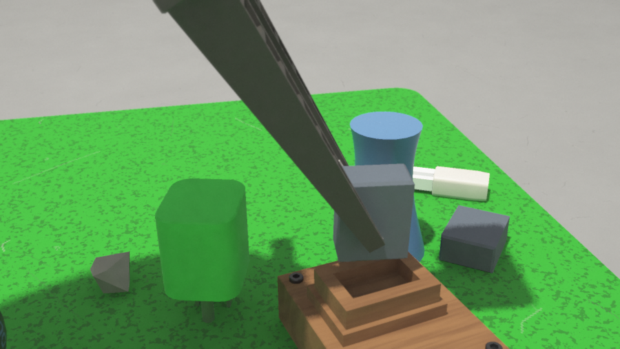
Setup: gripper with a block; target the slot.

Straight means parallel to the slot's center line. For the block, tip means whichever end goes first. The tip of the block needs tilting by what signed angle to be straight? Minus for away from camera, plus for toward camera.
+2°

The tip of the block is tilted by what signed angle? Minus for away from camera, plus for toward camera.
-2°

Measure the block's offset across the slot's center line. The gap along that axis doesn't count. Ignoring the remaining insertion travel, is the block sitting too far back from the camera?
Yes.

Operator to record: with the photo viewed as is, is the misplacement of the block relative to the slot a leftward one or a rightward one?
Leftward

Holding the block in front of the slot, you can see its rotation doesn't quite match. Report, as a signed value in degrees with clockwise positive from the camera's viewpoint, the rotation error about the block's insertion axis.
+18 degrees
